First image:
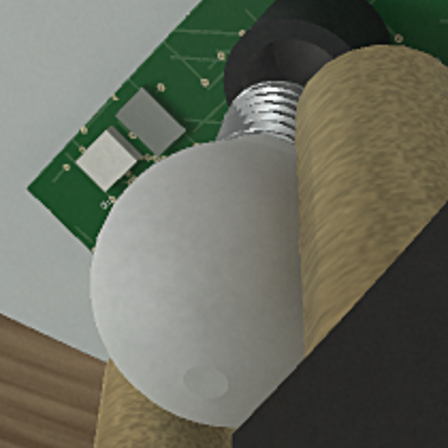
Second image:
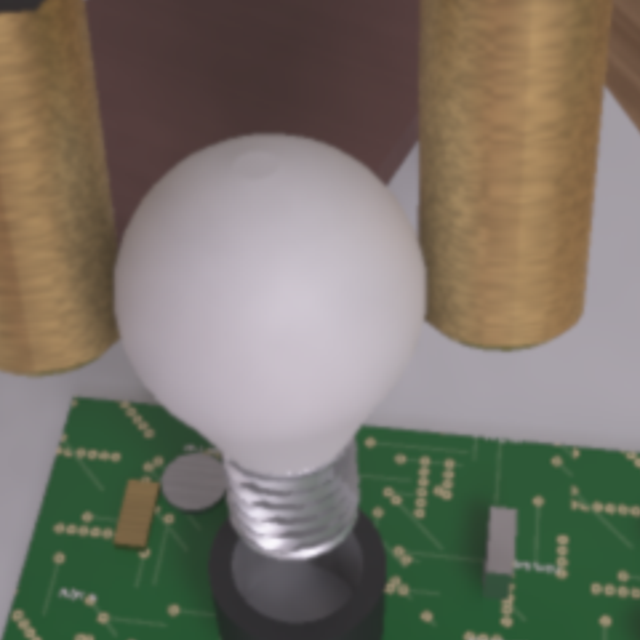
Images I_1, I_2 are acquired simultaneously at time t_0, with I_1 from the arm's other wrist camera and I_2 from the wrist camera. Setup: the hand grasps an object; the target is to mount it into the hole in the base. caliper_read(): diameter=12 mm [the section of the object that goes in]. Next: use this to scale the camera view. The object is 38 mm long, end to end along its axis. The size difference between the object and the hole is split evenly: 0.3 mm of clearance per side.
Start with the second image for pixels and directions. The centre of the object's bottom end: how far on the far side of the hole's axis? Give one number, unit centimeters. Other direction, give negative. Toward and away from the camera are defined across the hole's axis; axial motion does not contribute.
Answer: 0.09
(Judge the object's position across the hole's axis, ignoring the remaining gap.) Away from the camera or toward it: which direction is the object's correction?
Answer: Toward the camera.
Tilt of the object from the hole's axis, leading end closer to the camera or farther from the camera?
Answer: Closer
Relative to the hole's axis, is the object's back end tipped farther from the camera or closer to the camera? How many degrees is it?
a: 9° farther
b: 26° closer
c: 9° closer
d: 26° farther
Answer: a
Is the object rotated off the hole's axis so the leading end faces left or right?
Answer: Right
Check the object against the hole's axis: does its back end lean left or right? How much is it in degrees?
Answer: Left, 2°
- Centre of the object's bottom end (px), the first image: (280, 127)
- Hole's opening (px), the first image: (295, 91)
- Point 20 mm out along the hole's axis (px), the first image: (237, 175)
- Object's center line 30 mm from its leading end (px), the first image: (227, 311)
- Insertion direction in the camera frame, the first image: [0.30, -0.36, 0.88]
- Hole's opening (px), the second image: (297, 563)
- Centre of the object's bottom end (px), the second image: (295, 511)
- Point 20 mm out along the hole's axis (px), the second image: (289, 448)
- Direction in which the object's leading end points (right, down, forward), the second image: [0.09, 0.69, 0.71]
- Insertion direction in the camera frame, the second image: [0.05, 0.58, 0.82]
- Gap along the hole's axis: 0.81 cm
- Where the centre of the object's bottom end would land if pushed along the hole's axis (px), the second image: (297, 554)
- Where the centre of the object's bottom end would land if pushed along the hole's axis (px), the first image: (301, 96)
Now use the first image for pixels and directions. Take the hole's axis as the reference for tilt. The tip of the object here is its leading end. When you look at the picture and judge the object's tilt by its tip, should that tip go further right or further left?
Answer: The tip should go further right.
